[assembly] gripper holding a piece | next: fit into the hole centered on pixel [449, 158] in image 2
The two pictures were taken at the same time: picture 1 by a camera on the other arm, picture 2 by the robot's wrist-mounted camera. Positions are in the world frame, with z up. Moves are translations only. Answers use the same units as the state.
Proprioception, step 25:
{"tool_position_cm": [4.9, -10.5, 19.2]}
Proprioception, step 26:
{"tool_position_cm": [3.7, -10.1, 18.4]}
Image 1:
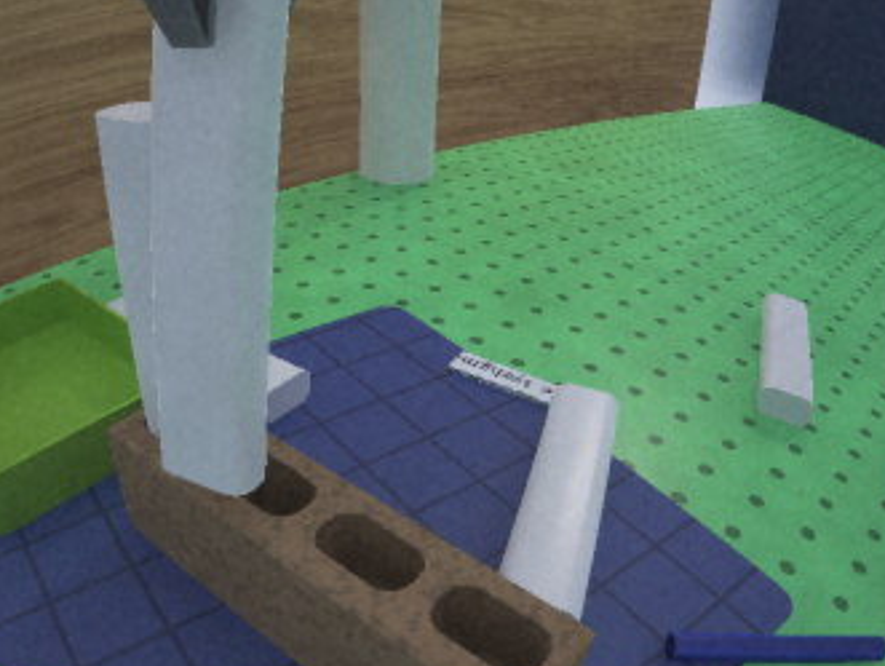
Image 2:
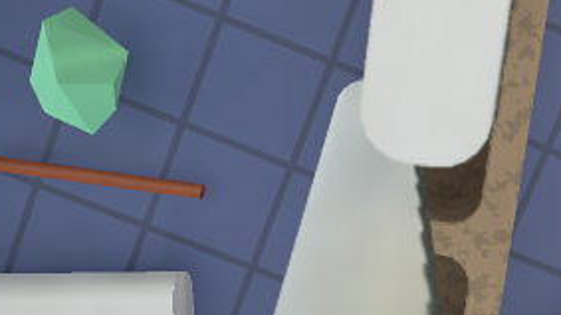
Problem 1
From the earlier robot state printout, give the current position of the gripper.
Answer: [3.7, -10.1, 18.4]

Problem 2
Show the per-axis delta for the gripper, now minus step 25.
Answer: [-1.2, 0.4, -0.8]
